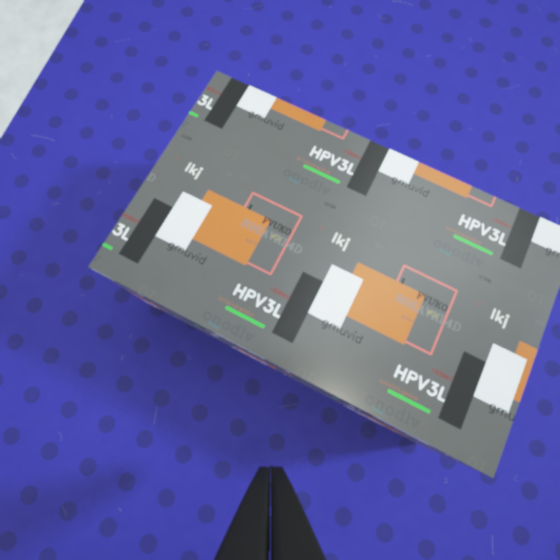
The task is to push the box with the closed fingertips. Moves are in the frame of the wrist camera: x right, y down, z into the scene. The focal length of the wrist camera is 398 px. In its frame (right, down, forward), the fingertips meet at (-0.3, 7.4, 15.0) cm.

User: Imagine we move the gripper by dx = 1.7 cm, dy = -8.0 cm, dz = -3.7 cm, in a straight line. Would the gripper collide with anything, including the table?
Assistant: No

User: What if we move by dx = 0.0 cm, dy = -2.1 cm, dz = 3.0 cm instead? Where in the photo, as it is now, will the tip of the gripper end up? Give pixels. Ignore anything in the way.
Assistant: (272, 395)

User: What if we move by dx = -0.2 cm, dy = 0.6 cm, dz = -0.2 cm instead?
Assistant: (265, 494)

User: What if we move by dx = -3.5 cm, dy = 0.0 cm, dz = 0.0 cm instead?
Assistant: (178, 474)

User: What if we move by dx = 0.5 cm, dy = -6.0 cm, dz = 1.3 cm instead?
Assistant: (284, 313)
